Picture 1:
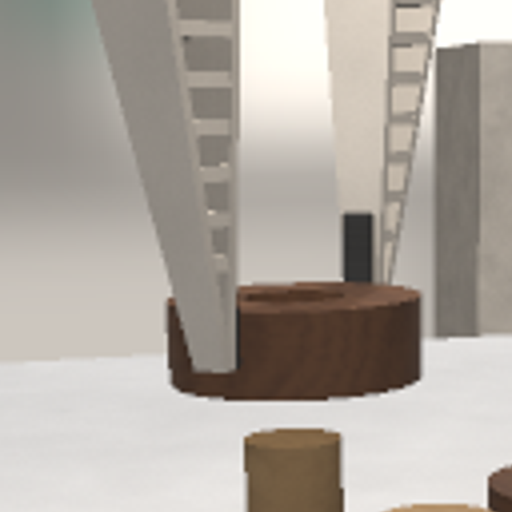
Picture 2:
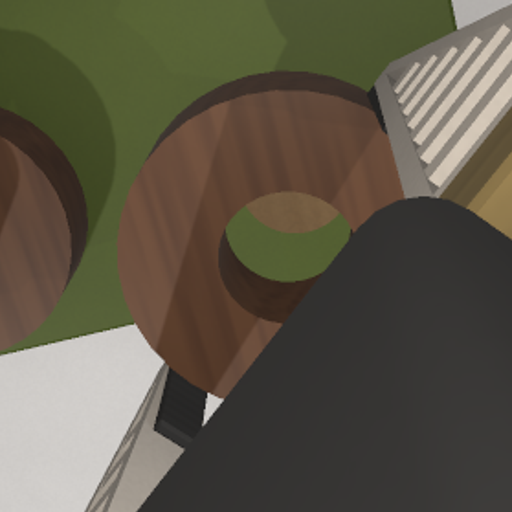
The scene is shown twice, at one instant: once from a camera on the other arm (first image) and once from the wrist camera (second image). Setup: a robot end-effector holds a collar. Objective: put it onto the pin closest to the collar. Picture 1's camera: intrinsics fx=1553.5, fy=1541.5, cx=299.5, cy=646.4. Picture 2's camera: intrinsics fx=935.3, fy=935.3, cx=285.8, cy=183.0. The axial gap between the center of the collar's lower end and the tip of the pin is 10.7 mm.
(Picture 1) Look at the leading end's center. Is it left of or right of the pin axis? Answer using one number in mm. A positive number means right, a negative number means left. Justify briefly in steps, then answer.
Leading end at (295, 379), pin at (292, 437)
Gap along the axis ≈ 10.7 mm
Pushed straight on, it lands at (297, 433)
Its miss has a component of 4.6 px right
Scale that way ≈ 5.12 px/mm
Offset = 4.6 / 5.12 = 0.9 mm
=> 0.9
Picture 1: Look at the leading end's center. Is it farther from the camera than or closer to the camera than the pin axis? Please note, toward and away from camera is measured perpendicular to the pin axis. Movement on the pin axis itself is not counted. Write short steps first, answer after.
Picture 1: leading end at (295, 379), pin at (292, 437)
Picture 2: leading end at (288, 222), pin at (295, 180)
Let g be the gap along the axis, d the offset away from picture 1's camera, and s the offset to the right in picture 1
s ≈ 0.9 mm
In picture 1 it looks 11.3 mm out along the axis: 0.98 g + 0.2 d = 11.3
In picture 2 it looks 6.8 mm out along the axis: 0.28 g + 0.95 d - 0.11 s = 6.8
Solving: g = 10.7 mm, d = 4.1 mm
=> farther
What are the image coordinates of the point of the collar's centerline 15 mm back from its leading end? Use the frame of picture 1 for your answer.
(293, 301)
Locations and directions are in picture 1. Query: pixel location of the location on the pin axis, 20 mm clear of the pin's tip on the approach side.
(289, 334)
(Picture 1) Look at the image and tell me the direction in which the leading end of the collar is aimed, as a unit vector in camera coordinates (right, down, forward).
[0.03, 0.94, 0.33]
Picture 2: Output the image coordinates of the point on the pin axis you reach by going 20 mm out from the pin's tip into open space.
(296, 217)
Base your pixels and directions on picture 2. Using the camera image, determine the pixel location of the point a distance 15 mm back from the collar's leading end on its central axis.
(288, 256)
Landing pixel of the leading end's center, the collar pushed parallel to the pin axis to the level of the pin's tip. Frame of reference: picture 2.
(288, 202)
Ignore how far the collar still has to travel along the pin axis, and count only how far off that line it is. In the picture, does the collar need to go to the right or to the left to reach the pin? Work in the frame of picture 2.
It needs to go to the right.
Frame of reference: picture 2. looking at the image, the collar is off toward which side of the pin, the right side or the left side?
the left side
